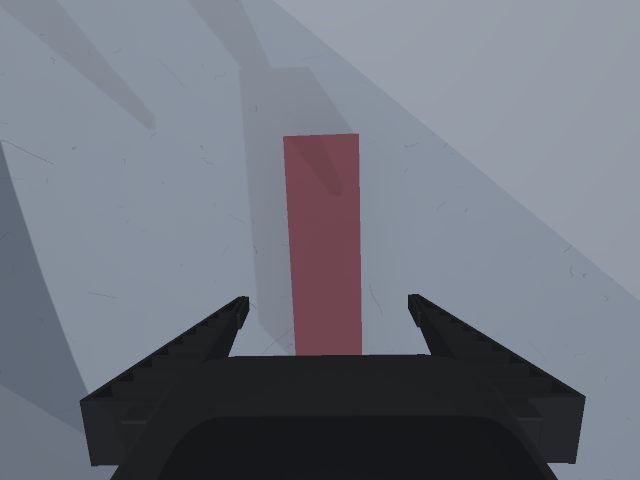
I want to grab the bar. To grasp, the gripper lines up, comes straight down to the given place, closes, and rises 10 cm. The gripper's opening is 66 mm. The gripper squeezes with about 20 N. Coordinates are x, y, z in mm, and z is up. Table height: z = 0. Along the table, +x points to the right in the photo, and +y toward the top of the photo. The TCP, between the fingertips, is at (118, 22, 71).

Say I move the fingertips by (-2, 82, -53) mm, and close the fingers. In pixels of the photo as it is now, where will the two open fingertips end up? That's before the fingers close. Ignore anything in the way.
(258, 107) and (391, 104)

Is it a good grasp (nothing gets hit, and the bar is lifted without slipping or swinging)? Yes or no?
No
